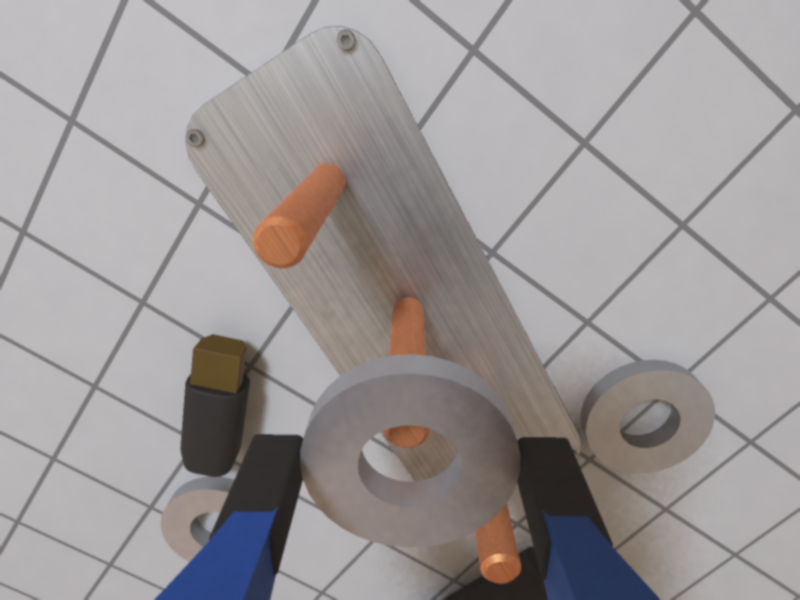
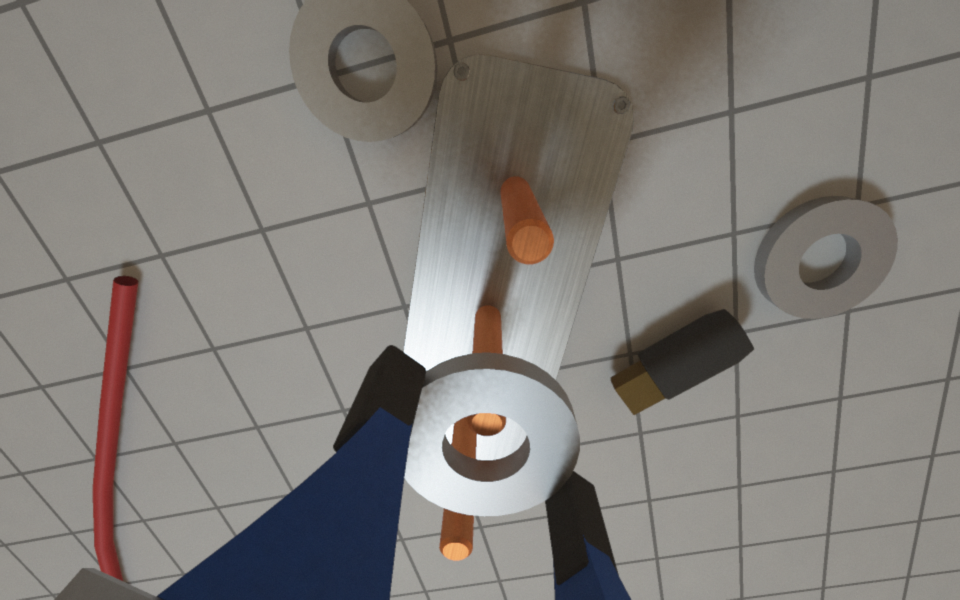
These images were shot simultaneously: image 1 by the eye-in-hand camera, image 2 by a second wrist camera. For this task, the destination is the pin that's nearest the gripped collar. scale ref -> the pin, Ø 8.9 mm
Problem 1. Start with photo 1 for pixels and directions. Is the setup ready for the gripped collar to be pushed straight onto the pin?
Yes. It's lined up and straight, so guide it straight on.
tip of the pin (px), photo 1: (406, 432)
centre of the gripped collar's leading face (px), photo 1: (409, 443)
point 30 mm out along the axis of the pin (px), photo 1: (404, 571)
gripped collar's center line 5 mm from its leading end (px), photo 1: (409, 462)
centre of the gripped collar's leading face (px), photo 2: (486, 428)
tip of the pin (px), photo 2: (486, 424)
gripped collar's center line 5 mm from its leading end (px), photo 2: (485, 444)
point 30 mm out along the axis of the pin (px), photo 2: (485, 544)
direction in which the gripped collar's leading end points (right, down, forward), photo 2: [0.02, -0.40, 0.92]
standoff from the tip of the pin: 2.4 mm
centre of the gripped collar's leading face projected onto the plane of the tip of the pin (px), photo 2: (486, 420)
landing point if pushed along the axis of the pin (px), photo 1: (409, 435)
